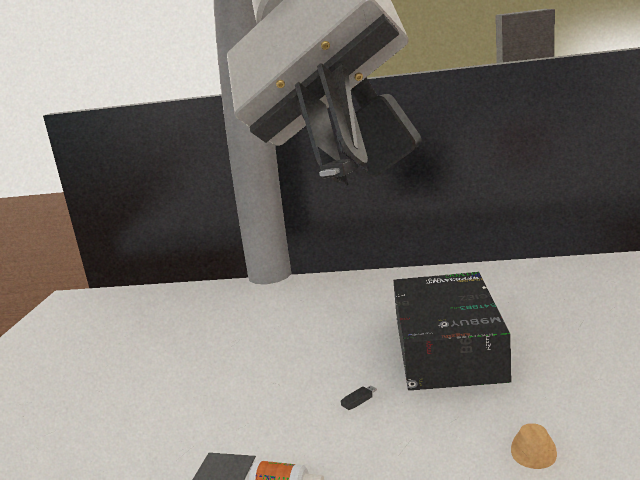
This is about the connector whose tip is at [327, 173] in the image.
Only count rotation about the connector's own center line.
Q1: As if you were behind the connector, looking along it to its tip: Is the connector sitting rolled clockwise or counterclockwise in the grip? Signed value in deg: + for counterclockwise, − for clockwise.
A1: 28
